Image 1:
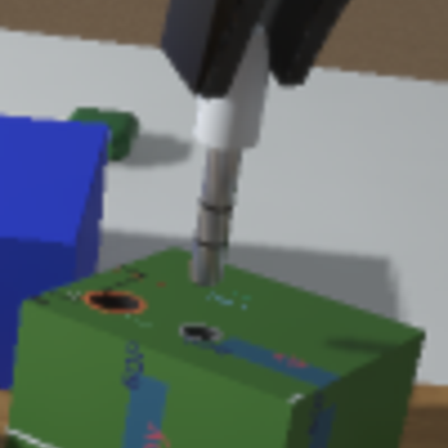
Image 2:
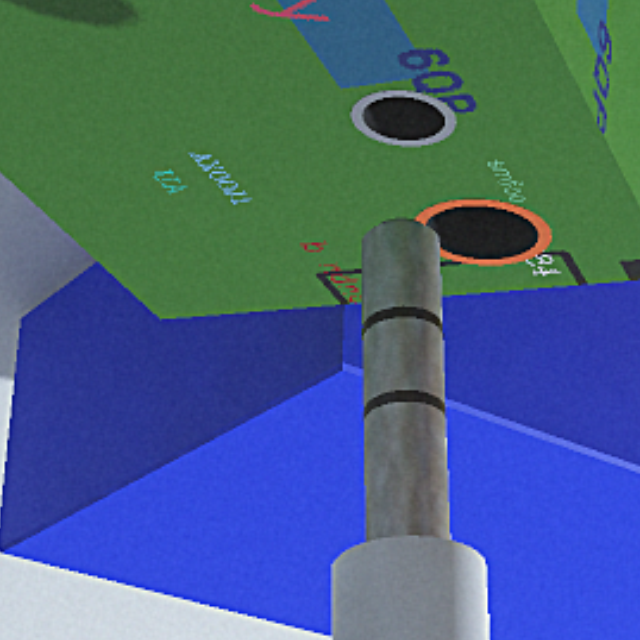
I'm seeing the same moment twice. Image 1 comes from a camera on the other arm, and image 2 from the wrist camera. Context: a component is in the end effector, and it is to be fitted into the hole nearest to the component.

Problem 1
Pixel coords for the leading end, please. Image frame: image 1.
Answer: [205, 282]
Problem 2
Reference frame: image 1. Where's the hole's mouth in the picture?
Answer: [200, 332]
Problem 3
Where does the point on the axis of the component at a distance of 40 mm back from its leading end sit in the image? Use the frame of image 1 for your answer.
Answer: [234, 84]
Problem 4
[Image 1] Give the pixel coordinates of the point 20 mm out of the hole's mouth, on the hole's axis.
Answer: [216, 234]
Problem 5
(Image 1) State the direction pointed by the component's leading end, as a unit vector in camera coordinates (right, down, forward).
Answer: [-0.05, 0.81, 0.59]
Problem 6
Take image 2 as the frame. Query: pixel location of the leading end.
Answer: [399, 233]
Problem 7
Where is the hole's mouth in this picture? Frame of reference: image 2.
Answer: [403, 118]
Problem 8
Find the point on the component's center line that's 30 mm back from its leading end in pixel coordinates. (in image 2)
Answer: [408, 568]
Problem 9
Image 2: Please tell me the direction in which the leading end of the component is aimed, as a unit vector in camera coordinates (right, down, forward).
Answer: [0.02, -0.90, 0.43]
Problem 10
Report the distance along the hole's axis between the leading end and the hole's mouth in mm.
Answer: 11 mm
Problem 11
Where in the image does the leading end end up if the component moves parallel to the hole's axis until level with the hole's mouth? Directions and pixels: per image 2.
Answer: [413, 120]
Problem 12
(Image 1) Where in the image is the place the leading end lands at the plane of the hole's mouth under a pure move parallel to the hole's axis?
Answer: [196, 333]
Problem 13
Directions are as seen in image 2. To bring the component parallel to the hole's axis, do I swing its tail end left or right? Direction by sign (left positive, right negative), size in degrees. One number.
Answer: 7
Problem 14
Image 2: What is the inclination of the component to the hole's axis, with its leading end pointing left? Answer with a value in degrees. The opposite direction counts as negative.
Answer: 7
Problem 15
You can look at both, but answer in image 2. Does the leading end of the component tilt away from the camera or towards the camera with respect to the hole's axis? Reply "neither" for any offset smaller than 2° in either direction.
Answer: Away
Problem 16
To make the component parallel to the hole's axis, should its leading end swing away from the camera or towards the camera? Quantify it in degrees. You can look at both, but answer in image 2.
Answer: Towards, 8°
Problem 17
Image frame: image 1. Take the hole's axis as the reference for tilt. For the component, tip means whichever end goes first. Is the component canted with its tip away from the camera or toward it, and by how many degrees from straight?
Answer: Tip away from the camera, 10°
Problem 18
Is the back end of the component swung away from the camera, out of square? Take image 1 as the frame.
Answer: No
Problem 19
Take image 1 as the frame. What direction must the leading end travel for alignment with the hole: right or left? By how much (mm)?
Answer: Right, 1 mm
